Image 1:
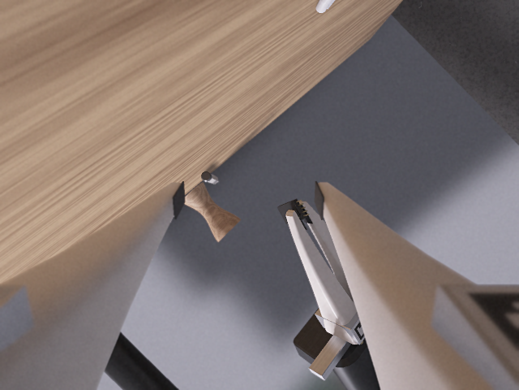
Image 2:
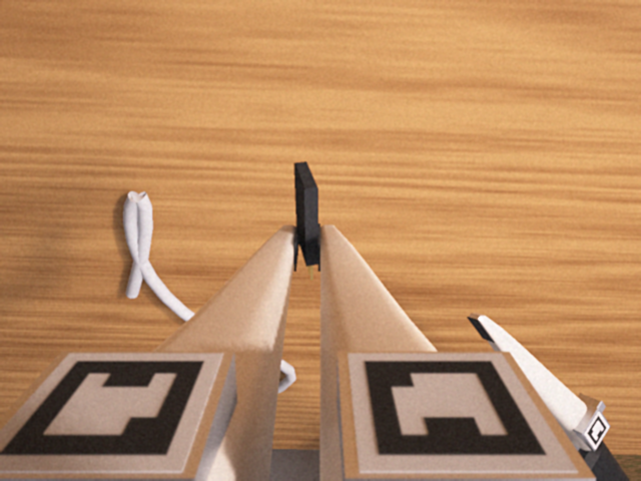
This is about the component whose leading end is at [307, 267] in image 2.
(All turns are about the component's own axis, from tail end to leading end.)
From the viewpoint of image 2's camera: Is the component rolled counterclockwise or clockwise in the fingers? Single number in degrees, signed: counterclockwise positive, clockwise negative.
13
